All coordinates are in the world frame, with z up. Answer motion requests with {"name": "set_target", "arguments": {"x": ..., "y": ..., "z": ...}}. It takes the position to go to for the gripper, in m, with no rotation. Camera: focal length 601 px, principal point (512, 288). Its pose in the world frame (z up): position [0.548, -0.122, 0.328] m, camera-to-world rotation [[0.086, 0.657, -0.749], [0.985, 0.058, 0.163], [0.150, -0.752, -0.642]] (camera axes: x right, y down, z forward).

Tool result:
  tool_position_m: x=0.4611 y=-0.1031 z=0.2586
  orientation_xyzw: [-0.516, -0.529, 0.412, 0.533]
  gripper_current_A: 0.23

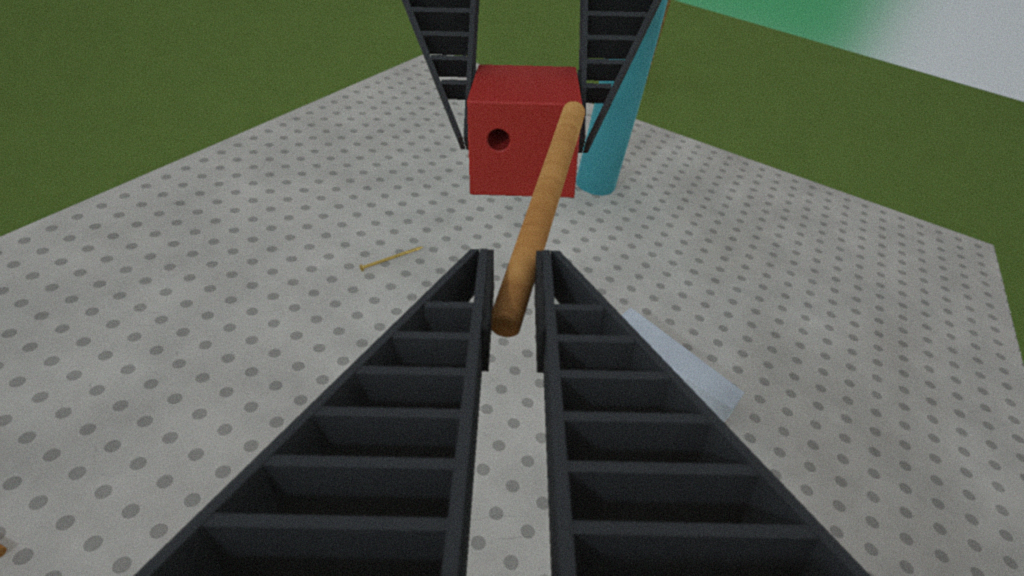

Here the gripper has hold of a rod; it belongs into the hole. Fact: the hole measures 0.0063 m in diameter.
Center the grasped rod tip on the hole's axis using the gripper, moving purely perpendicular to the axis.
{"name": "set_target", "arguments": {"x": 0.4599, "y": -0.1211, "z": 0.2440}}

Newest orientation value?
[-0.516, -0.529, 0.412, 0.533]

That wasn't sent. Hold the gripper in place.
{"name": "set_target", "arguments": {"x": 0.4611, "y": -0.1031, "z": 0.2586}}
